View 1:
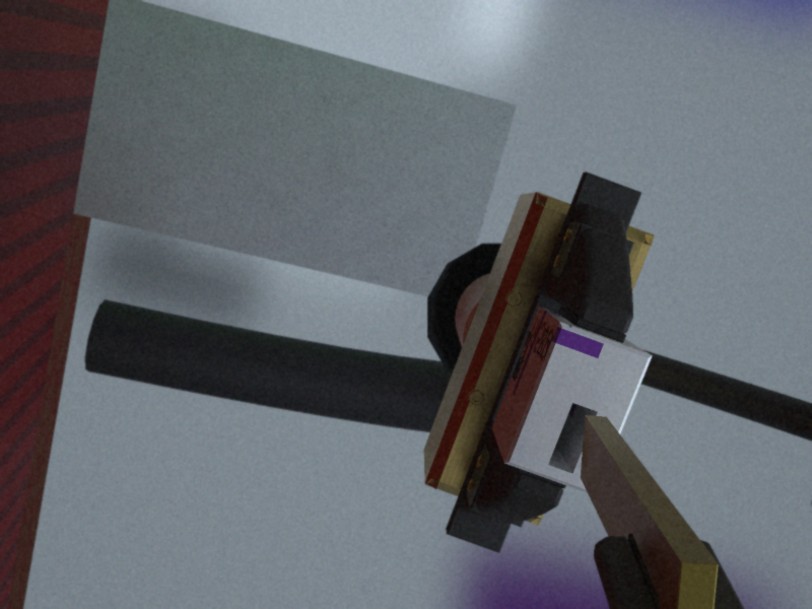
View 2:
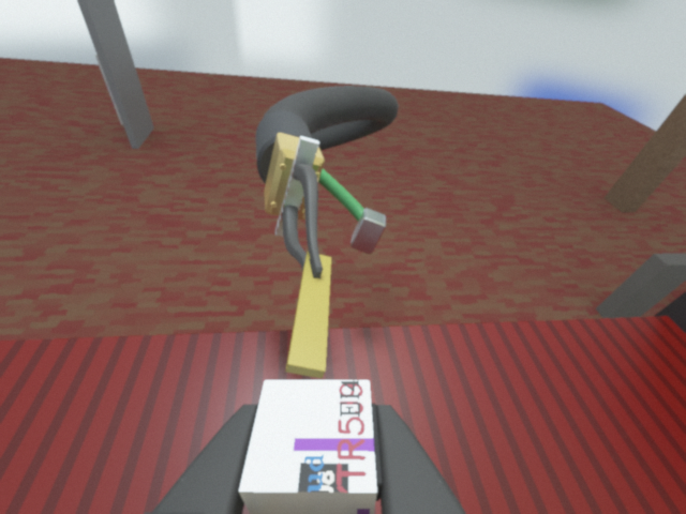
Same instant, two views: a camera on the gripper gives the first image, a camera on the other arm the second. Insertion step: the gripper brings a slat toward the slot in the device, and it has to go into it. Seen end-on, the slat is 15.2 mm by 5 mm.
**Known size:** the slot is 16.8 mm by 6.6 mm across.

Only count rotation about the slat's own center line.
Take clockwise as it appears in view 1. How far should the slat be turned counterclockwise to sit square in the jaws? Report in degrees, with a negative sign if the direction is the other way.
3

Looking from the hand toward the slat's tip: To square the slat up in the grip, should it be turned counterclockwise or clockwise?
Counterclockwise

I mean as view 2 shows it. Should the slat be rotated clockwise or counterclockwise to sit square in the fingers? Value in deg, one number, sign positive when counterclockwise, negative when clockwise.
-3
